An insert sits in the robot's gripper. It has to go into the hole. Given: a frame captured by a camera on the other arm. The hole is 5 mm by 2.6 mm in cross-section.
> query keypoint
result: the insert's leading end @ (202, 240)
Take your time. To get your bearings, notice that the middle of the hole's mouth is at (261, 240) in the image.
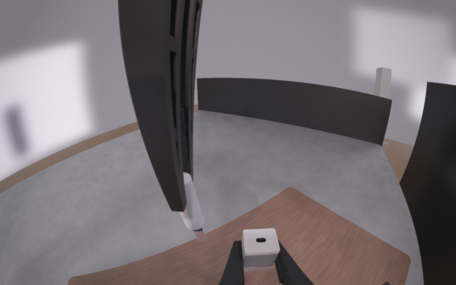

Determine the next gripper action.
Swing the insert's tail end 6 degrees right and 4 degrees farther from the camera, pivoting on its tip. Move the insert 29.1 mm right and 1.4 mm farther from the camera. Then push it straight in.
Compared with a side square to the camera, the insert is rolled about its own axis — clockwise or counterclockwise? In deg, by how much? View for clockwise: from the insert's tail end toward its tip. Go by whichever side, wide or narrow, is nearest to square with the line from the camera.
Can't tell exactly from this view: somewhere between 36 degrees clockwise and 3 degrees clockwise. A closer look or another angle would help.
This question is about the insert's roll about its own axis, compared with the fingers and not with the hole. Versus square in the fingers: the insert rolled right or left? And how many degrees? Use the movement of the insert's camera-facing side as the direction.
Unclear from this view: probably between 27 degrees left and 6 degrees right. A closer look or another angle would help.
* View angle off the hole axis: 35 degrees
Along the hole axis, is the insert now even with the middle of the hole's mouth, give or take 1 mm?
Yes
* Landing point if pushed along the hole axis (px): (202, 240)
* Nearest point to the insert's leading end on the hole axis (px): (261, 239)
